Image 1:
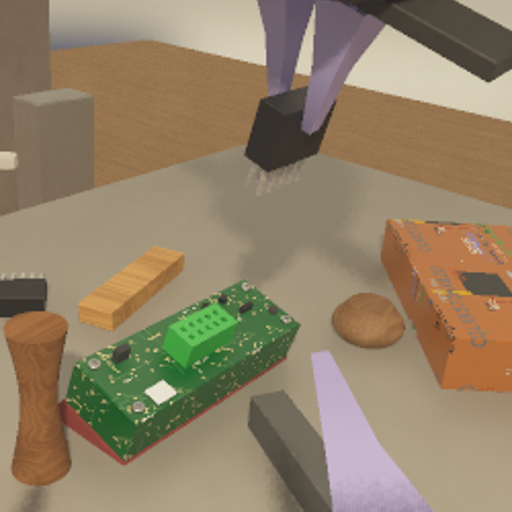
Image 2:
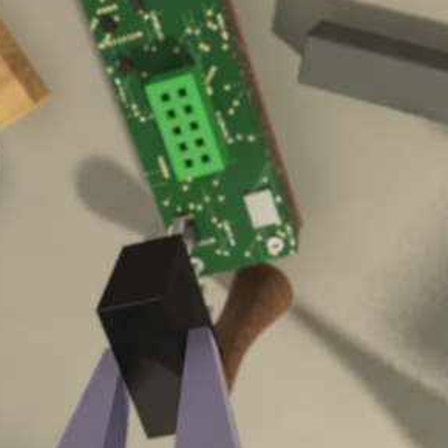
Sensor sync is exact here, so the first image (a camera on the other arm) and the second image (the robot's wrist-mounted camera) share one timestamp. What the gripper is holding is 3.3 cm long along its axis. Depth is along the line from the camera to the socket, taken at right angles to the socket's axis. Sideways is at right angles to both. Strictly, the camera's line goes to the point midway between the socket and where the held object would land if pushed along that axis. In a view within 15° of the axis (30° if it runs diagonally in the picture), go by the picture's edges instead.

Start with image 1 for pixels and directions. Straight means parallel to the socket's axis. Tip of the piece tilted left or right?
Right
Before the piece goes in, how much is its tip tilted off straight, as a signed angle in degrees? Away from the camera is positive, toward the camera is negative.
+3°
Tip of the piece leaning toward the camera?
No
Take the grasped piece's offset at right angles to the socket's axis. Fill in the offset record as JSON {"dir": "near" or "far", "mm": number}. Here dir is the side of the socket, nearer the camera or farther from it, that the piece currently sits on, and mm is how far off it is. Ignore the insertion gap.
{"dir": "near", "mm": 11.7}
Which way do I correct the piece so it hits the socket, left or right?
left
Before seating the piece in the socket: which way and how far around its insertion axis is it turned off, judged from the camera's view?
clockwise 2°
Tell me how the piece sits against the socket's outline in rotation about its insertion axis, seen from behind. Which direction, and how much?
Clockwise, 2 degrees
